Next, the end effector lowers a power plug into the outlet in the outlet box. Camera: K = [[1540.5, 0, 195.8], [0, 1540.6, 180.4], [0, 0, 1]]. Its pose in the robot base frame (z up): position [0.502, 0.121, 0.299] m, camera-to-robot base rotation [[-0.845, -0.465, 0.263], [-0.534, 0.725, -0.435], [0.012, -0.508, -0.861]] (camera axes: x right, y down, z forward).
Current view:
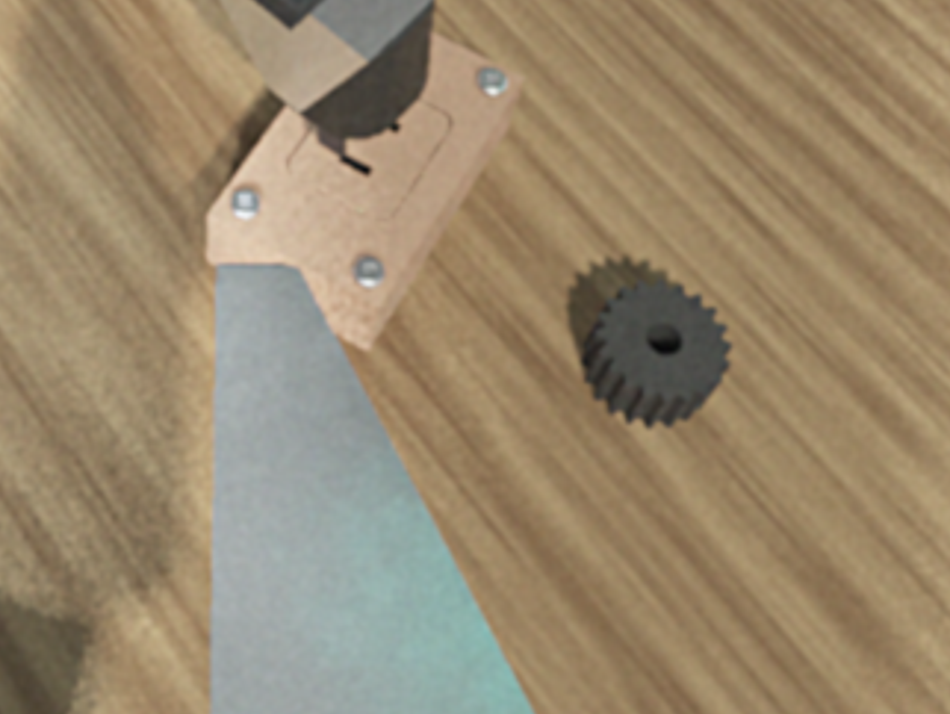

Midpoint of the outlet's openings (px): (370, 143)
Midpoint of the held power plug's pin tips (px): (351, 129)
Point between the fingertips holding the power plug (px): (350, 35)
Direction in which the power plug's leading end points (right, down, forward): [0.08, 0.53, 0.84]
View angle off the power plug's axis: 34.2°
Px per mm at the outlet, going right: 4.7
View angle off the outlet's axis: 32.7°
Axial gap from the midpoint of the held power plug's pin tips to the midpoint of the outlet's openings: 11 mm
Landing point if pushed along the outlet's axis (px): (346, 157)
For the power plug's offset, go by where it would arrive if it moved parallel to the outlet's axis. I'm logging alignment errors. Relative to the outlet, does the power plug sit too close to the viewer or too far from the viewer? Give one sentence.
It sits too close to the viewer.
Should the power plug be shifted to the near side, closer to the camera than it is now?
No
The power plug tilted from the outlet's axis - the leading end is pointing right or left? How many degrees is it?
Right, 5.4°
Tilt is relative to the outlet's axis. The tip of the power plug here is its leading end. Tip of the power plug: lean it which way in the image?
Left
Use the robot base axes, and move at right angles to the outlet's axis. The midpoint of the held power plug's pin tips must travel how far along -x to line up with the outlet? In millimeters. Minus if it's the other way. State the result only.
3
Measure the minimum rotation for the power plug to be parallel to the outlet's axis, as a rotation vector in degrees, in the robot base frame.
[1, -5, 0]
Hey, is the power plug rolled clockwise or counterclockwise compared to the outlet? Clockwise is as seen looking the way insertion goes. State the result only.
Clockwise
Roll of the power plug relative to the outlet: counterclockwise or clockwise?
Clockwise
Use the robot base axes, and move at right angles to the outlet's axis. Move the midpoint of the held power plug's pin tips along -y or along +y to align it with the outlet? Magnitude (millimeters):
-y, 6 mm
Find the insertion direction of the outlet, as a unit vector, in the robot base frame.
[0.00, 0.00, -1.00]
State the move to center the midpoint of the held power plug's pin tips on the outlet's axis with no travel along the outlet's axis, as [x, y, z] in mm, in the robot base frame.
[-2.5, -5.8, 0.0]
